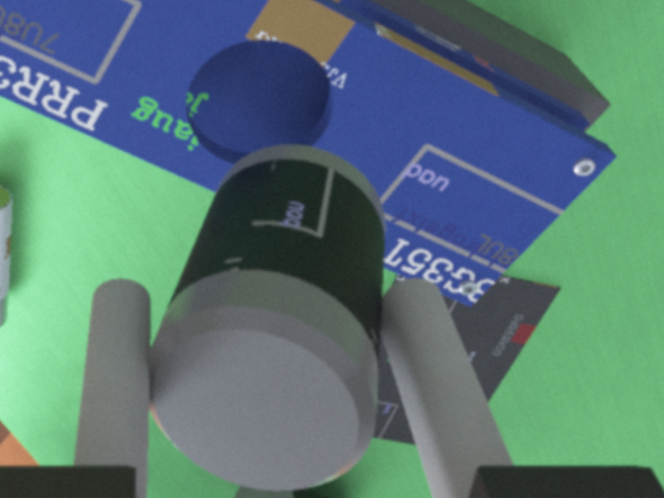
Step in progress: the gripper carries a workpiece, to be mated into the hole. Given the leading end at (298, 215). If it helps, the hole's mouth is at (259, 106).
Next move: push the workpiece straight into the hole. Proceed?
Not yet. Swing the workpiece's tail end 13° right and 8° to the far side, pivoting on its leading end. Shift the workpiece 0.0037 m left and 0.0025 m to the near side. Then guide it straight in.
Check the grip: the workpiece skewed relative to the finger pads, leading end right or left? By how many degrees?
15° right
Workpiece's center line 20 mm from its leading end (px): (283, 280)
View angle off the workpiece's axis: 32°
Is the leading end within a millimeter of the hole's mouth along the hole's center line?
No
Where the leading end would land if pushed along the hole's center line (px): (277, 112)
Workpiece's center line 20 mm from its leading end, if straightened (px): (313, 291)
